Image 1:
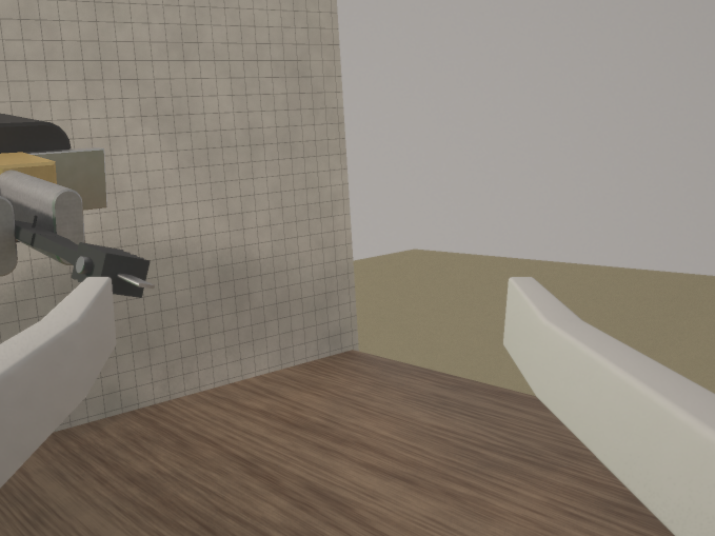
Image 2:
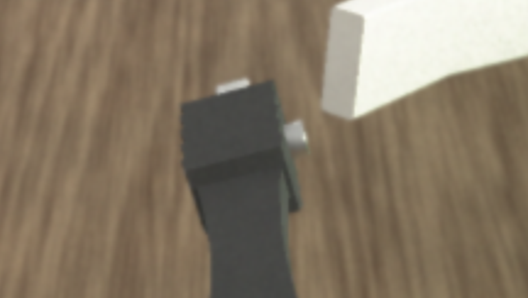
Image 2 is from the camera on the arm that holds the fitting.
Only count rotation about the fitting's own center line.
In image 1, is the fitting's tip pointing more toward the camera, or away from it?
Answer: toward
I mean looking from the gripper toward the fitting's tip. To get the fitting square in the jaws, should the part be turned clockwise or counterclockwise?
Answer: clockwise
